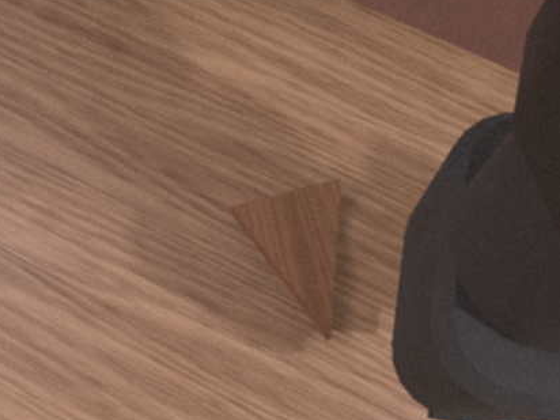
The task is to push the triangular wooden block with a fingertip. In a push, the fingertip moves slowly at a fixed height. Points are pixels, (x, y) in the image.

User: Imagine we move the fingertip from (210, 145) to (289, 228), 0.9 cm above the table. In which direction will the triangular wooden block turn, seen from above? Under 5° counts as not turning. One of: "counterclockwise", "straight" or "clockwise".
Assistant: straight
